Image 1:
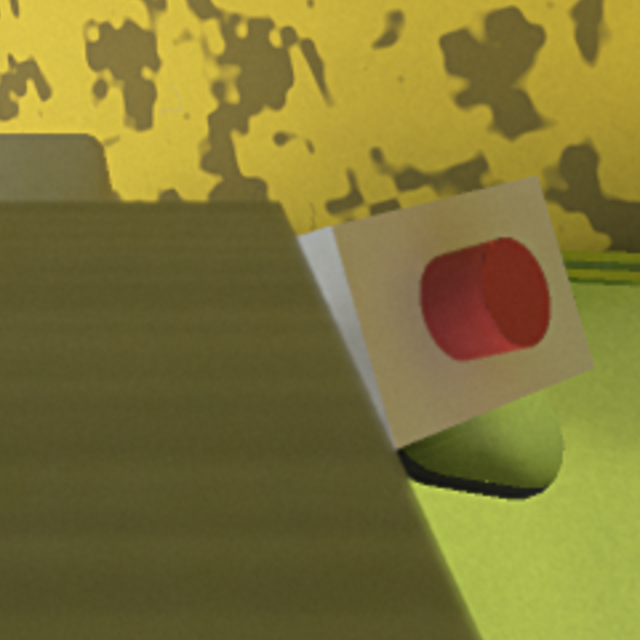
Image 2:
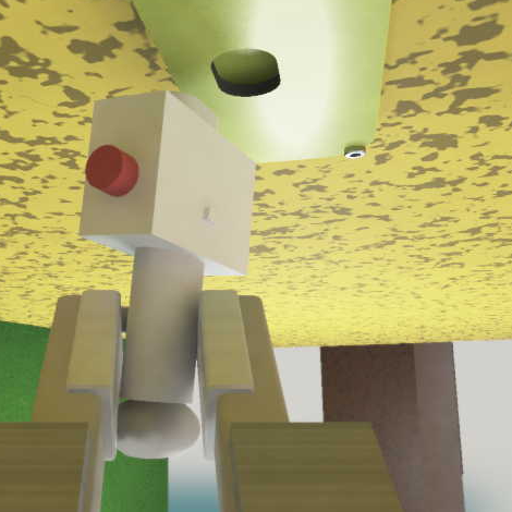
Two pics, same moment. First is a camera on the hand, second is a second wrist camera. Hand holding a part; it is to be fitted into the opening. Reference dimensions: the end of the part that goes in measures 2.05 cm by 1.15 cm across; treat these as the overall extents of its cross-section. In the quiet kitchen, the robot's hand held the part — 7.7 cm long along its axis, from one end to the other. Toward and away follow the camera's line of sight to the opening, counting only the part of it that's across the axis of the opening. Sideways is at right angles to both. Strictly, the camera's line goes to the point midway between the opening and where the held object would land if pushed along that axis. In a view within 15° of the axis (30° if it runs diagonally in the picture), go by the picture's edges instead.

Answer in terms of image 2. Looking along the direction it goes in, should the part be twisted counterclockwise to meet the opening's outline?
No.

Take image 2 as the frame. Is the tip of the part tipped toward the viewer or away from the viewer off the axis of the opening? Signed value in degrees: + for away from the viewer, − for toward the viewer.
-1

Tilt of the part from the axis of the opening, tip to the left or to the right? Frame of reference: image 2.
right

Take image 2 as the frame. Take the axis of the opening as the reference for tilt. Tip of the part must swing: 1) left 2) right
1

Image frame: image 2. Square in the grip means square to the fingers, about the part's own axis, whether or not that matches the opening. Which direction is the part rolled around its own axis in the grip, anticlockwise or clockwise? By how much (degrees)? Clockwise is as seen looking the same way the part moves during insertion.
anticlockwise, 30°

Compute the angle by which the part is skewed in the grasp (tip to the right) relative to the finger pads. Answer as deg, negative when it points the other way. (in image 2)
+6

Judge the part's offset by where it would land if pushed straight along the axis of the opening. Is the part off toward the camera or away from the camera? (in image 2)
away from the camera
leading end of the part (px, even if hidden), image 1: [399, 310]
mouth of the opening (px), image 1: [458, 427]
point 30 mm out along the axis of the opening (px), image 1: [275, 536]
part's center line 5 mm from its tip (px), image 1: [368, 320]
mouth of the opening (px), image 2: [246, 74]
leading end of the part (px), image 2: [185, 108]
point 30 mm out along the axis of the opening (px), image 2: [249, 203]
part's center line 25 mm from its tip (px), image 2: [175, 214]
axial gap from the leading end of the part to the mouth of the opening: 6.2 mm
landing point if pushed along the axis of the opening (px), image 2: [185, 83]
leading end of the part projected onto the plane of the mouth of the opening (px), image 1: [434, 293]
